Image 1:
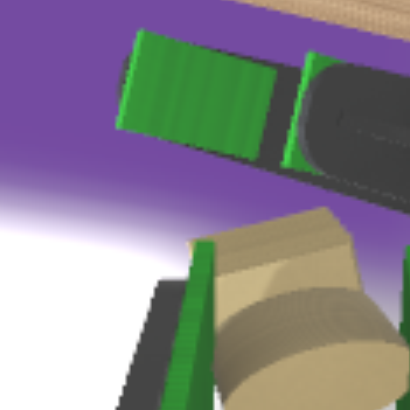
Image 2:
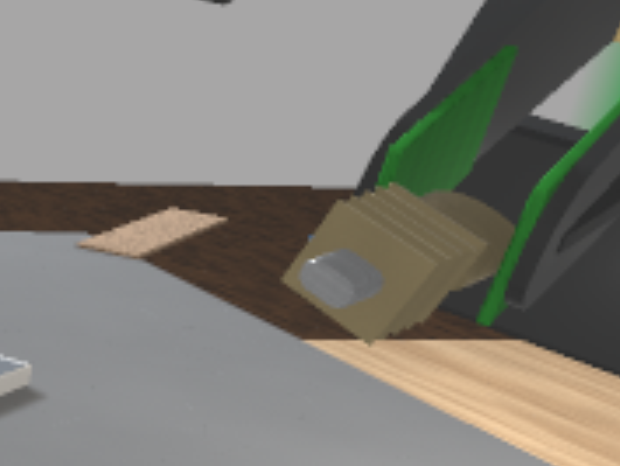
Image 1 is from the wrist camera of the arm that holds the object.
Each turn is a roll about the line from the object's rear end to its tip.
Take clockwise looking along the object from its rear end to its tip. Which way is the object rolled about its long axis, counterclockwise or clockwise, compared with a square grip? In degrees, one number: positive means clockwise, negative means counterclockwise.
-14
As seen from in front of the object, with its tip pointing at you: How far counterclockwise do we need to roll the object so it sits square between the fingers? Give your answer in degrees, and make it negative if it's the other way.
14
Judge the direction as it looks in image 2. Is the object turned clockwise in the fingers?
yes
